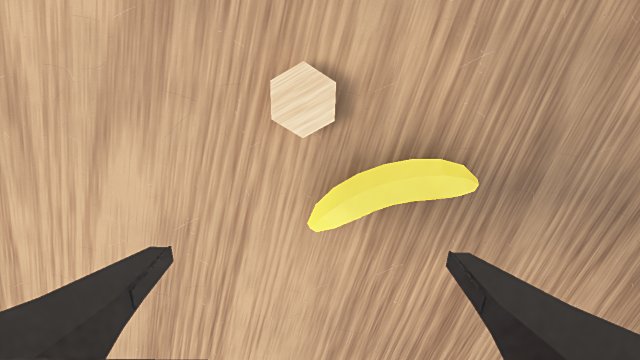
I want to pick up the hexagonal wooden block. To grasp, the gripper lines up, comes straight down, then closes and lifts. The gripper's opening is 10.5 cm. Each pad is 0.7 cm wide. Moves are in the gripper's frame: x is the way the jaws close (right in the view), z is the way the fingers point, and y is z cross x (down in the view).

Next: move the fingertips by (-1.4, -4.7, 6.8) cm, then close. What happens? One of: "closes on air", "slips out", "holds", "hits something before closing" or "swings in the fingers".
closes on air
